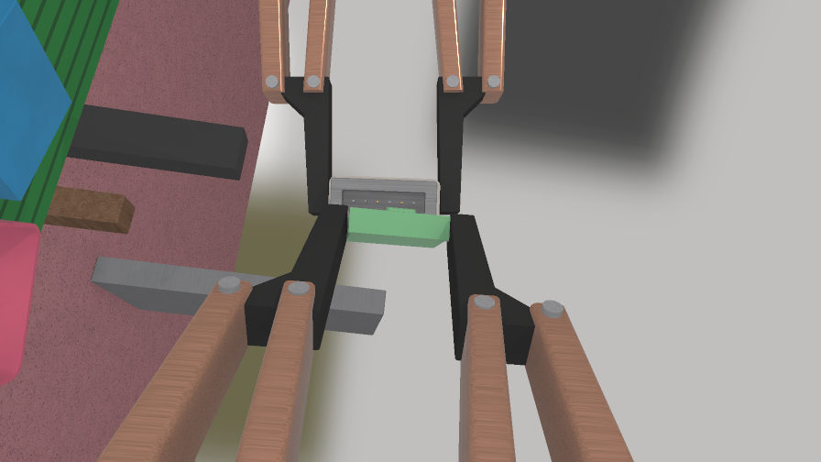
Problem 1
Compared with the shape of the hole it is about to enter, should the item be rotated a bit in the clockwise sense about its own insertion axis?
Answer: No
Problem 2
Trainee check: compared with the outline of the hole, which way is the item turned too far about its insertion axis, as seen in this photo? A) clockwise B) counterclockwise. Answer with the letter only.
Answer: A
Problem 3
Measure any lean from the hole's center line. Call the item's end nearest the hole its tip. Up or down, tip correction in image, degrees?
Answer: Up 11°
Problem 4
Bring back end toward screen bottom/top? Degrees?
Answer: Toward screen bottom, 11°
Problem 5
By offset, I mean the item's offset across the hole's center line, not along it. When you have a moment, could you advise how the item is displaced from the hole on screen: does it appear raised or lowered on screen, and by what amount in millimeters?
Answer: Lowered, 11.4 mm
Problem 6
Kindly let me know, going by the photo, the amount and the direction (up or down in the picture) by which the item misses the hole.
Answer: Down, 11.4 mm
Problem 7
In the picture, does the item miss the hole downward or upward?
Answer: It misses downward in the picture.
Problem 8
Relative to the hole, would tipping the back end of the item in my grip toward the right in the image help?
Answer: No
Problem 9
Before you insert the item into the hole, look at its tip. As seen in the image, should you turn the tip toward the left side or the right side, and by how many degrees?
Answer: The right side, 12 degrees
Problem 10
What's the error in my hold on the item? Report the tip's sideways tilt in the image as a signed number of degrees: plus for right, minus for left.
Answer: -12°
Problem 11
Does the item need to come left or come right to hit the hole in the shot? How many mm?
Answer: Left, 2.7 mm
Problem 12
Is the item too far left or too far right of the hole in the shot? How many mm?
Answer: Right, 2.7 mm
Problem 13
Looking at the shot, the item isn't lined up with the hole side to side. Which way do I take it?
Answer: Left
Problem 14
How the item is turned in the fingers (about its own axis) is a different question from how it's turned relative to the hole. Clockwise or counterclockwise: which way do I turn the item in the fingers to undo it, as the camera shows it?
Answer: clockwise
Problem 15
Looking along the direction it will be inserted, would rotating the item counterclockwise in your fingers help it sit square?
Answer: No
